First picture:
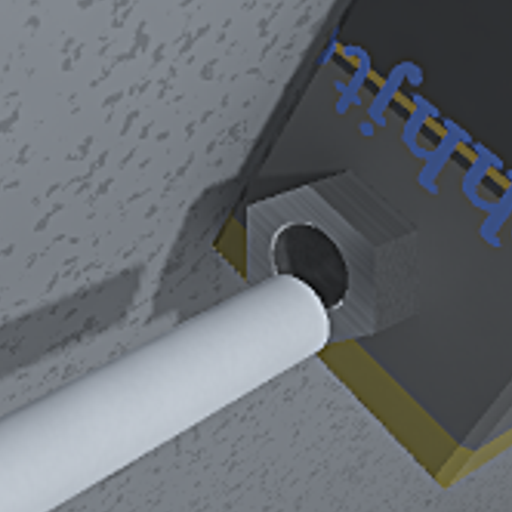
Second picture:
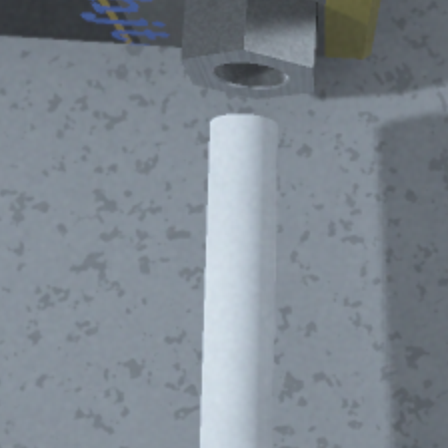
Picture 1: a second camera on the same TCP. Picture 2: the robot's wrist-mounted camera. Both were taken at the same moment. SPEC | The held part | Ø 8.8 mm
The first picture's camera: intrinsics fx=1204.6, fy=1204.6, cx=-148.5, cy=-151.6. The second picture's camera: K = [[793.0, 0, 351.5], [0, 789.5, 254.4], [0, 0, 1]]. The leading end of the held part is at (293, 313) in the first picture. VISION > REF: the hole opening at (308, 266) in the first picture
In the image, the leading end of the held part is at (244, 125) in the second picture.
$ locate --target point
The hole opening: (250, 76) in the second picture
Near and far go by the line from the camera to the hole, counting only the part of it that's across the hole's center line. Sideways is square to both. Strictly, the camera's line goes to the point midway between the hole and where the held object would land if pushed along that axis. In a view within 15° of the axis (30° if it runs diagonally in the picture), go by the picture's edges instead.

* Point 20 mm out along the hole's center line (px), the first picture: (199, 311)
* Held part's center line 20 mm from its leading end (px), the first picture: (178, 377)
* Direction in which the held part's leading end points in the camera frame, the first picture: [0.81, -0.11, 0.58]
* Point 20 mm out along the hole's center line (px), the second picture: (240, 219)
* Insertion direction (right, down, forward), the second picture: [0.05, -0.99, 0.12]
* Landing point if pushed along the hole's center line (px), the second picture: (248, 65)
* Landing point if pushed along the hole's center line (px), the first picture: (335, 295)
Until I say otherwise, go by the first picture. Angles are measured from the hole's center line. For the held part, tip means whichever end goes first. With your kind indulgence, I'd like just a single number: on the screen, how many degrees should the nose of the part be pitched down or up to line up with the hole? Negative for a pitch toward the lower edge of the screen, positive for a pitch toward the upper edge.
-3°
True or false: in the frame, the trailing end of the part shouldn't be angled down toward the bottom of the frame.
True
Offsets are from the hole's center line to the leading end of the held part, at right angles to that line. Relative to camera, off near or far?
Near
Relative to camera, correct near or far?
Far
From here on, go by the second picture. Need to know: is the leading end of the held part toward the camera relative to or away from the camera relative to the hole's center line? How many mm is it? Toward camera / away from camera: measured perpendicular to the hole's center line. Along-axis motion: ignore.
4.3 mm toward
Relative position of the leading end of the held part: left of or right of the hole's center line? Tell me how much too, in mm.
0.4 mm left
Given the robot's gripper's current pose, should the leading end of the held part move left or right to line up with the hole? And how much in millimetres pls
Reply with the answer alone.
0.4 mm right
